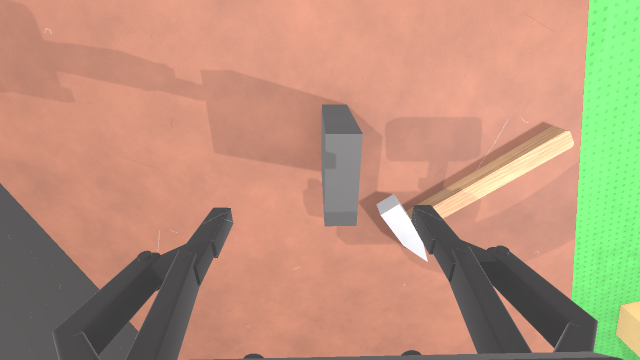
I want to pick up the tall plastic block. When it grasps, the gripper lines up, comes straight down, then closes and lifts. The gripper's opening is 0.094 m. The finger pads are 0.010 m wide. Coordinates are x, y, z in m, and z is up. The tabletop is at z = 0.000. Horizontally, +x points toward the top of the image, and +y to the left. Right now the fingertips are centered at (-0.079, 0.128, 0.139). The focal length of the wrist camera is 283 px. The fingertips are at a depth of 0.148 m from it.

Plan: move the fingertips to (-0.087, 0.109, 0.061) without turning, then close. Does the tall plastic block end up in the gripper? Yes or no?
Yes
